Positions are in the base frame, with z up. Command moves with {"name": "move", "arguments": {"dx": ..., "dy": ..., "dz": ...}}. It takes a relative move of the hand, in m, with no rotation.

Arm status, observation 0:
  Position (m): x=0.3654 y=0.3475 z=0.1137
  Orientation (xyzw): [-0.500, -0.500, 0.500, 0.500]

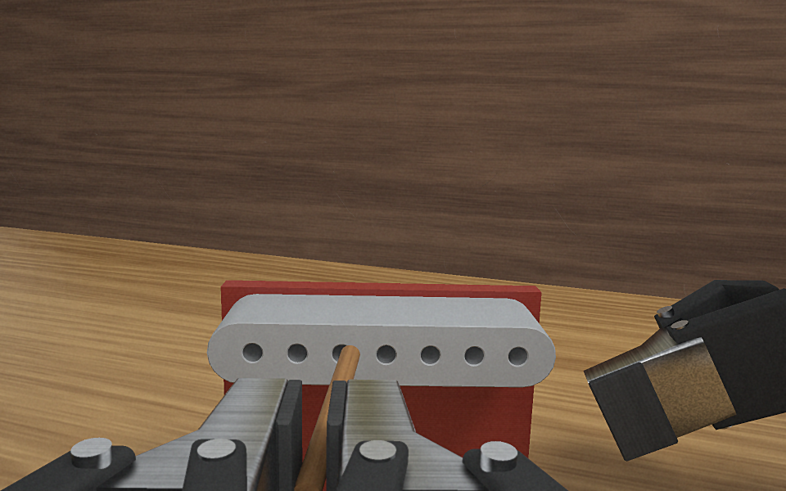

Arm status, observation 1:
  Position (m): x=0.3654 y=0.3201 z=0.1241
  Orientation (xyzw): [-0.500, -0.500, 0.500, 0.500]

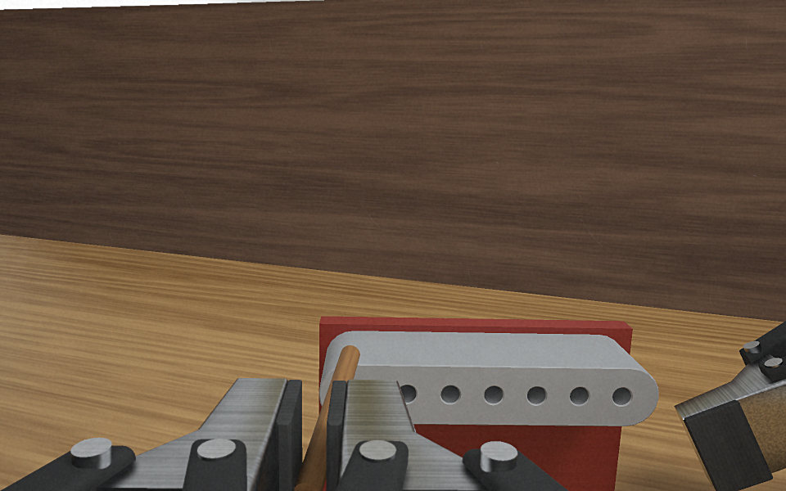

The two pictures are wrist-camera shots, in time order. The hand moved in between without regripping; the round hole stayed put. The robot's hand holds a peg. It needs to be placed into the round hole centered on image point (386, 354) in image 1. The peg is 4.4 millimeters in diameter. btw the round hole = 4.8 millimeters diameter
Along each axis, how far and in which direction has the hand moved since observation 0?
x=0.0000 y=-0.0274 z=0.0104
